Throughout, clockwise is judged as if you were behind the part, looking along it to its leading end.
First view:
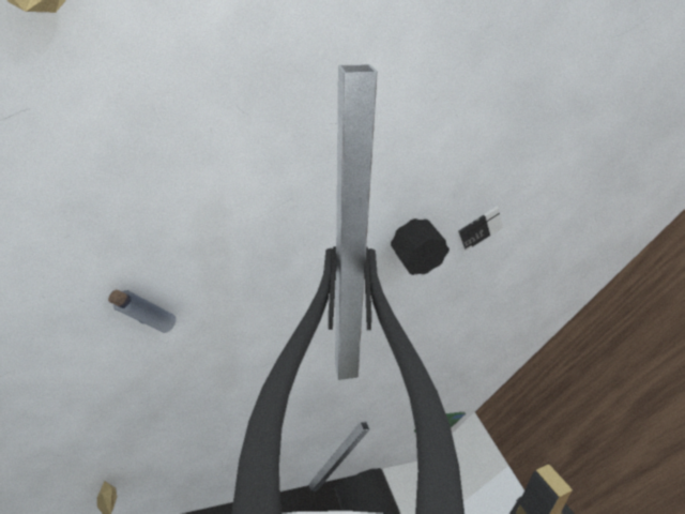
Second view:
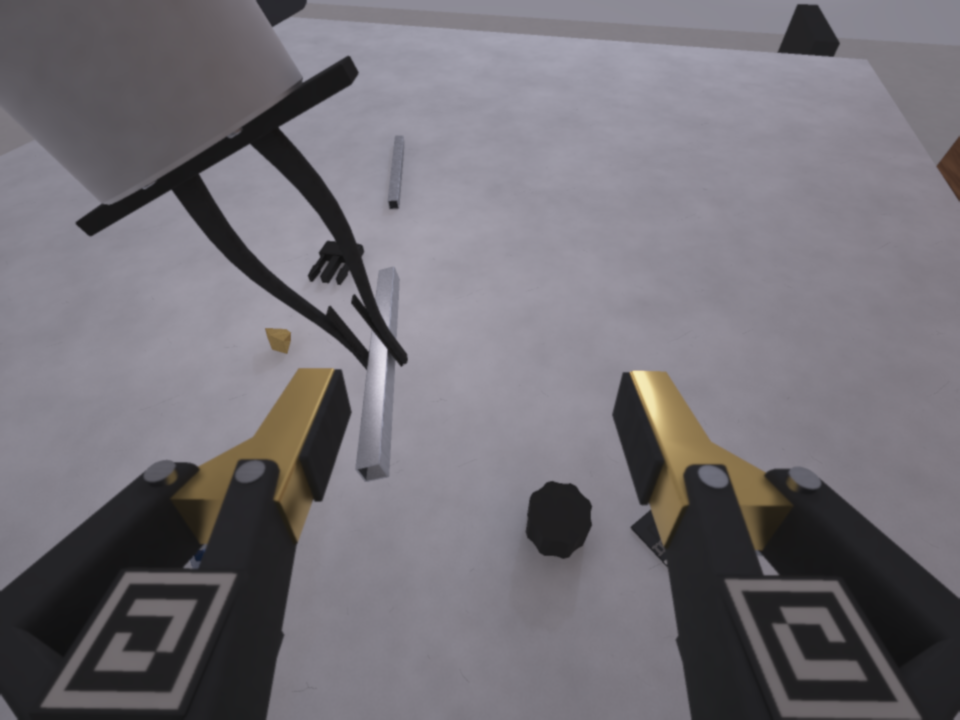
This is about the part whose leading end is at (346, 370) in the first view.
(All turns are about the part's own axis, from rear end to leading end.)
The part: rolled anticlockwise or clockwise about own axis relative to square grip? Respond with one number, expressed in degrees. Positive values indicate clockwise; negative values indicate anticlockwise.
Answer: -11

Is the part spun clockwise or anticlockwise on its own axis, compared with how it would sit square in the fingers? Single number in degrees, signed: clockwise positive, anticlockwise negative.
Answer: -11

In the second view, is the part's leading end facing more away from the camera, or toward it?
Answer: Toward
